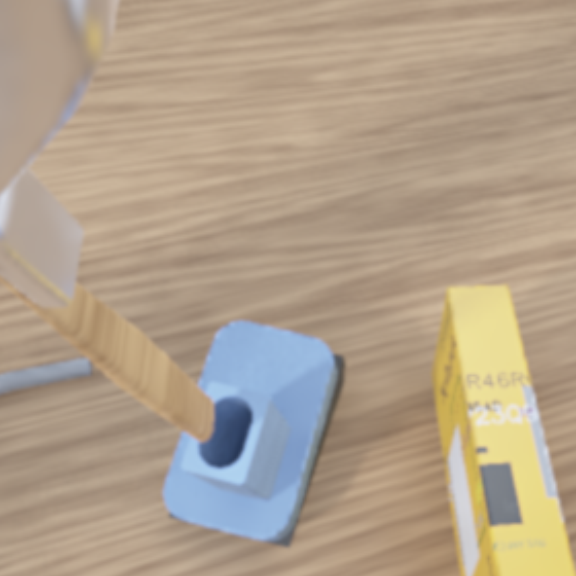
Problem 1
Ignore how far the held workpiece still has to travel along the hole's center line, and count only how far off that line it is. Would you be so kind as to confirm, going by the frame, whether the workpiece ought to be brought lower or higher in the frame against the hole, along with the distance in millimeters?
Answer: Lower, 1.0 mm
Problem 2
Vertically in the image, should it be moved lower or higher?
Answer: Lower
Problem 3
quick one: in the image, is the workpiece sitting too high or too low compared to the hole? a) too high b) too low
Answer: a
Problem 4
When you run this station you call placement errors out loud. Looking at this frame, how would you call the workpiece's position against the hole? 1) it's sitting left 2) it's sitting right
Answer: 1
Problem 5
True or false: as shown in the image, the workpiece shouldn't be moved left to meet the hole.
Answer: True
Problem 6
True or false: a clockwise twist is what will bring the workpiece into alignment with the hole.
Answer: True
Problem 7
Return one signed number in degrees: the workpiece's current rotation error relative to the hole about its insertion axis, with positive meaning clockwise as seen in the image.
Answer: -13
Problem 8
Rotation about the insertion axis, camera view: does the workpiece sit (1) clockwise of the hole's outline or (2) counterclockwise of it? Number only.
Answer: 2
